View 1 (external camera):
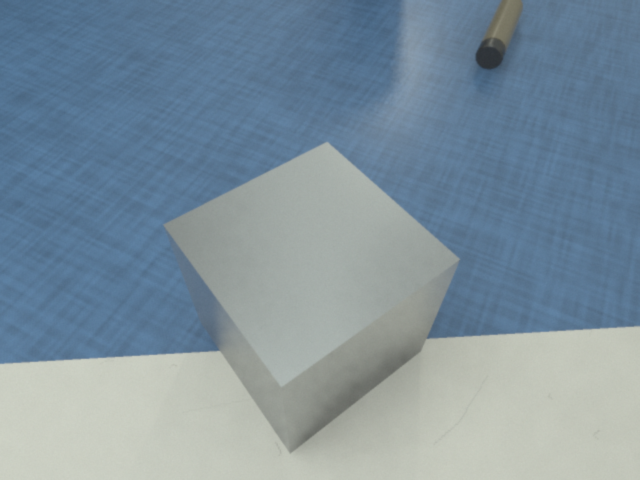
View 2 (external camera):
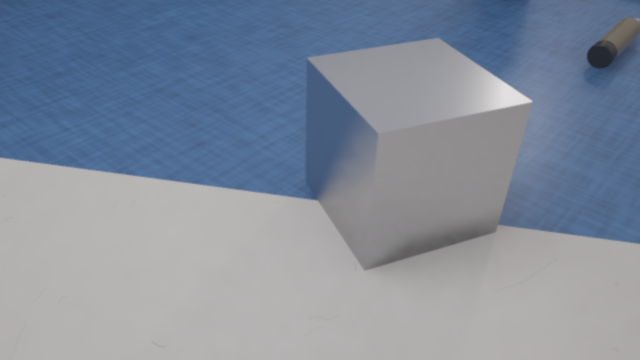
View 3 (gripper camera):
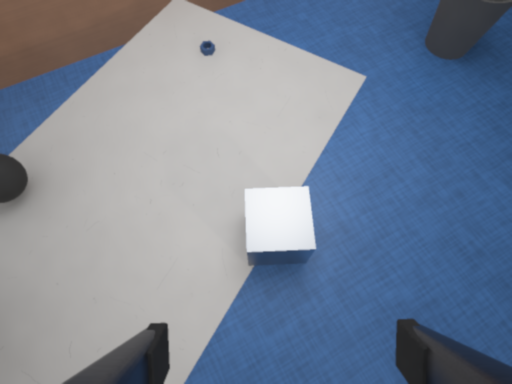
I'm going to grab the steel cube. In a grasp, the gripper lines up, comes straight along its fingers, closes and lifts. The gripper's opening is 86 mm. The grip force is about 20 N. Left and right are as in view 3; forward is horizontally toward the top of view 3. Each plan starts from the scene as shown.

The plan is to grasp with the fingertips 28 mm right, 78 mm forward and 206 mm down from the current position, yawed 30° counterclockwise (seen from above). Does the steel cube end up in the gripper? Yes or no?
No

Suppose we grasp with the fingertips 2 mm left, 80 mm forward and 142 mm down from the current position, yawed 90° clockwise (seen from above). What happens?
The fingers miss it, and close on air.

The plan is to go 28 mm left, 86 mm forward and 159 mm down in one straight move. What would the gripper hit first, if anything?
The steel cube

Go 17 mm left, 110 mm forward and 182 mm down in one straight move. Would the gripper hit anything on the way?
Yes.

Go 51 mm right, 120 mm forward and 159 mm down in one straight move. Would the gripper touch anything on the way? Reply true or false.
true
